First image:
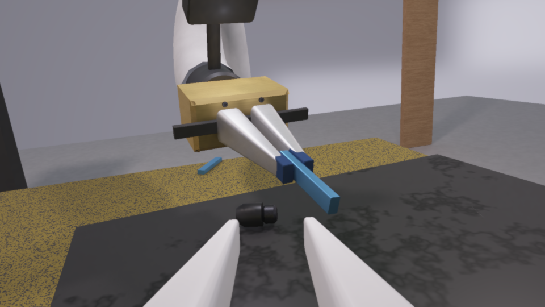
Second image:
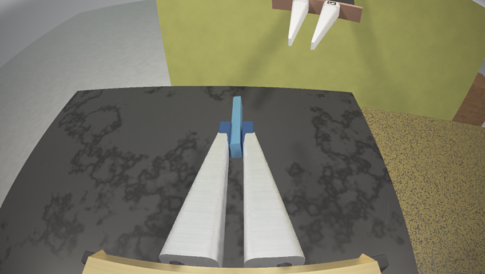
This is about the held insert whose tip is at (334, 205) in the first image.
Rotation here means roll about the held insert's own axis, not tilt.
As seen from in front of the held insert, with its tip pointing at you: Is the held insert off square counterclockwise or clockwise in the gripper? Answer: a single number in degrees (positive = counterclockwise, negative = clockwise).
-6.6
